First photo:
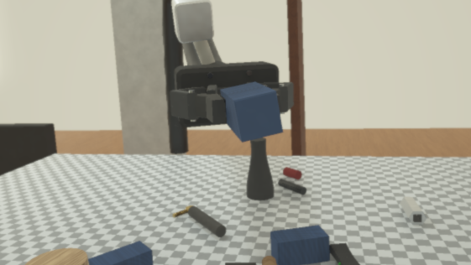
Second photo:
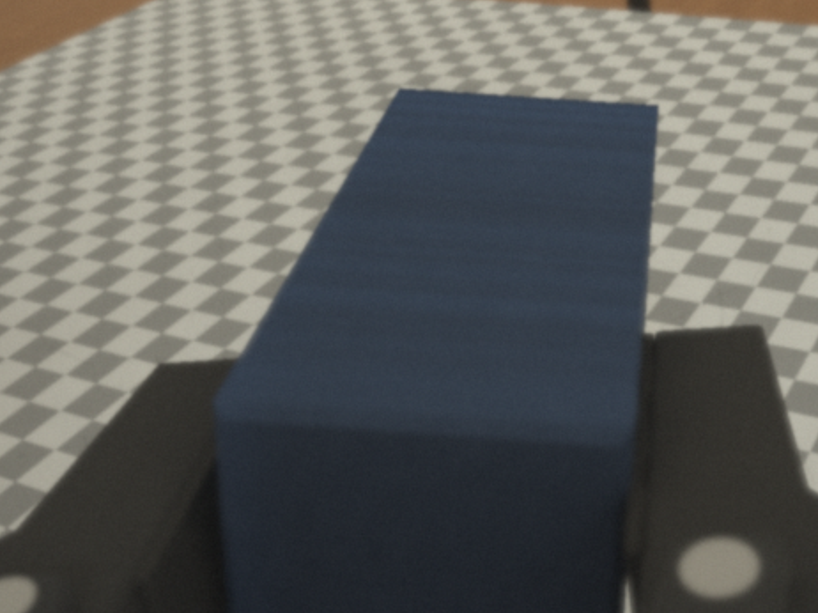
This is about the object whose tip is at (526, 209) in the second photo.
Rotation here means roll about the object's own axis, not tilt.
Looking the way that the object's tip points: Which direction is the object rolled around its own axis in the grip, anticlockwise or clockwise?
clockwise
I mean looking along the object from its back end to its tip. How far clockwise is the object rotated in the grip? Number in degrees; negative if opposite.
9
